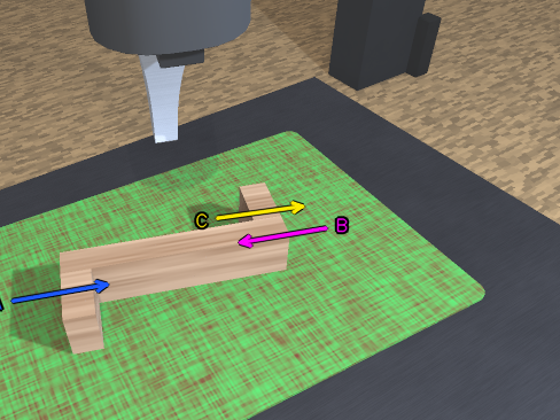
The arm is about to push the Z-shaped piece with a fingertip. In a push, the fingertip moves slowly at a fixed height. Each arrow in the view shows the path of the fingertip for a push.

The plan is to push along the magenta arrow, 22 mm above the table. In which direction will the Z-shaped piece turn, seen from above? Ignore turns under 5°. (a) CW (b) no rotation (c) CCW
b
